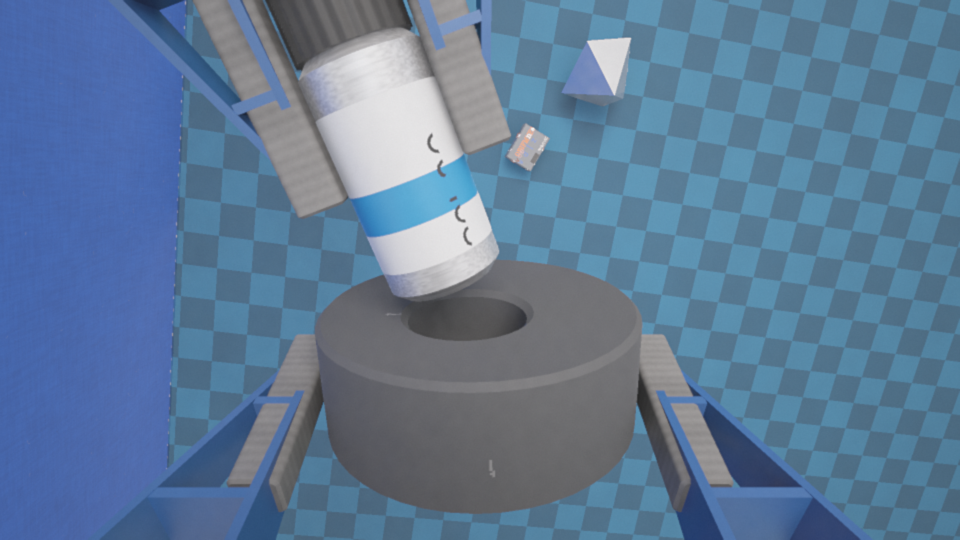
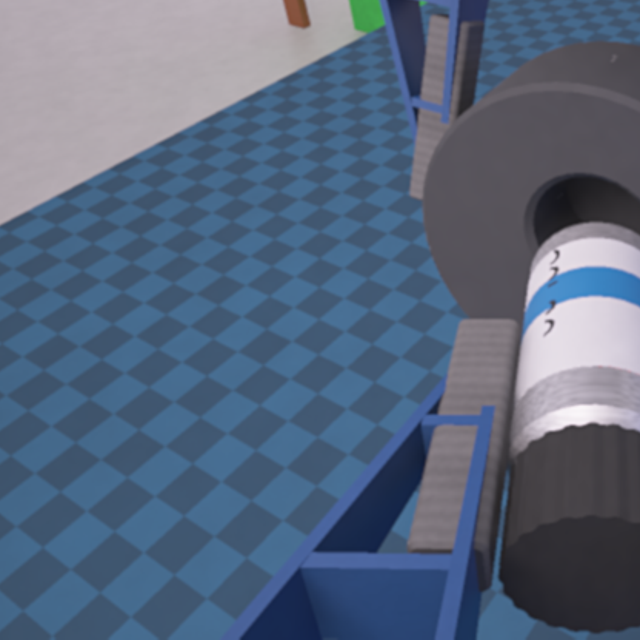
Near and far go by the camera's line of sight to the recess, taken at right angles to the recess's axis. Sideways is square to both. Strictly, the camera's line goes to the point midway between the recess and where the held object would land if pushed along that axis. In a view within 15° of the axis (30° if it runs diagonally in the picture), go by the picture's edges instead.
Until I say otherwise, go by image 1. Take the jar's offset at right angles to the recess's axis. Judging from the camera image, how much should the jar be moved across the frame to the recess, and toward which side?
3.1 mm toward the right
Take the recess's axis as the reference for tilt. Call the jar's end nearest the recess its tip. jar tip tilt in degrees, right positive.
19
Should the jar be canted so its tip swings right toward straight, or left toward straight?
Left
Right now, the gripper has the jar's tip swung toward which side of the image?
Right
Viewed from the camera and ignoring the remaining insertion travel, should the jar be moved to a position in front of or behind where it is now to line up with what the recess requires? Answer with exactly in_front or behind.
in_front
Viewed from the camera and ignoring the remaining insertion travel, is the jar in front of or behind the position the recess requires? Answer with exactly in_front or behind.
behind
